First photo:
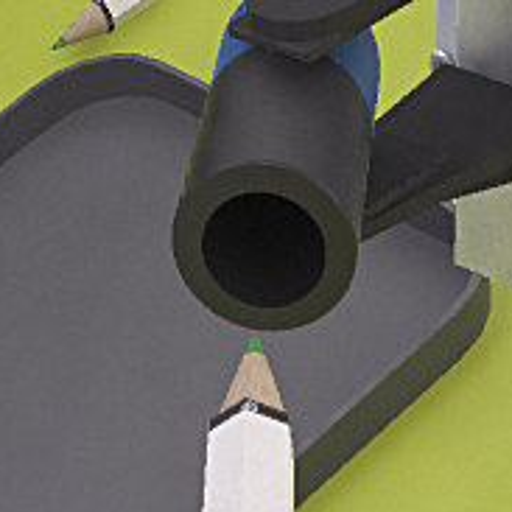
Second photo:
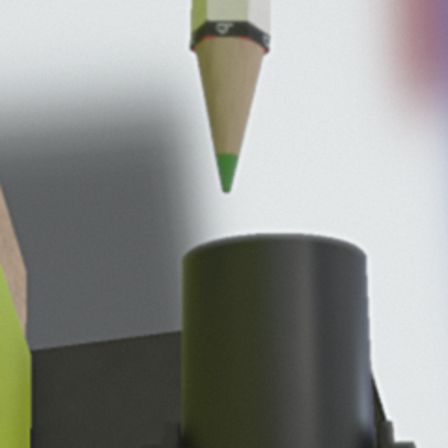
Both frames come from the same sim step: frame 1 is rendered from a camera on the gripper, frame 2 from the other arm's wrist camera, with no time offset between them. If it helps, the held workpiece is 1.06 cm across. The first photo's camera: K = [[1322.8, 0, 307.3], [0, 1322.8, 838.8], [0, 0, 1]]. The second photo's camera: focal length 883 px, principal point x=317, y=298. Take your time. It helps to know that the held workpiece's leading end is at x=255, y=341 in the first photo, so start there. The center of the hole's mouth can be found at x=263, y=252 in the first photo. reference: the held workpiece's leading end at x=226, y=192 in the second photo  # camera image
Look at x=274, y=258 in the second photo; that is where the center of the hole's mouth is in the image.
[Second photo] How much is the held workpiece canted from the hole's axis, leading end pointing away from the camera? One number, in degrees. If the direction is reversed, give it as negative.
6
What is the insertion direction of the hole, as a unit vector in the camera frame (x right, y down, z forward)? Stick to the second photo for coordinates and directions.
[0.03, 0.98, -0.21]
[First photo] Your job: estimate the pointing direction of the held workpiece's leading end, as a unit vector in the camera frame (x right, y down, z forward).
[0.00, -0.81, 0.59]
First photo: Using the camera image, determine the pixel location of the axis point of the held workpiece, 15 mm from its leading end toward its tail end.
x=252, y=415
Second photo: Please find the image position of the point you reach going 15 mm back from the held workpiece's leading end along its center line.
x=229, y=80
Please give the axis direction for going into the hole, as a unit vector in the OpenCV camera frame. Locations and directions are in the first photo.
[0.10, -0.83, 0.55]
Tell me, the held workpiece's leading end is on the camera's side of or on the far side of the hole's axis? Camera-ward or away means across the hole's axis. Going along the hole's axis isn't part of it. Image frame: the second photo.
far side
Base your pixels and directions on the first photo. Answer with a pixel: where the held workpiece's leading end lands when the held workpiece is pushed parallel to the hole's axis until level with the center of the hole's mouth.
x=263, y=296
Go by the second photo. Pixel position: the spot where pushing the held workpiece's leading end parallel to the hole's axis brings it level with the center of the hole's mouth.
x=226, y=260
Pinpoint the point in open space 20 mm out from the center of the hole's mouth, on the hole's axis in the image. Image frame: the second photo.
x=271, y=110
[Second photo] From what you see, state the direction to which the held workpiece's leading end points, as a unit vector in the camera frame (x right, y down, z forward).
[-0.01, 0.99, -0.11]
